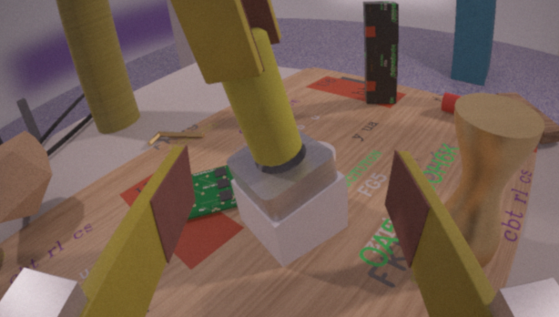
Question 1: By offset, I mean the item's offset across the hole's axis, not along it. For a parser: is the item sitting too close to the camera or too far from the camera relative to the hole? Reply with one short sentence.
It is too close to the camera.

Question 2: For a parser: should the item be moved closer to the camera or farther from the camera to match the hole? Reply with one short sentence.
It should be moved farther from the camera.

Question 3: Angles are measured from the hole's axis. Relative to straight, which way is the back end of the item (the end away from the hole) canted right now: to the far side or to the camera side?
Far side
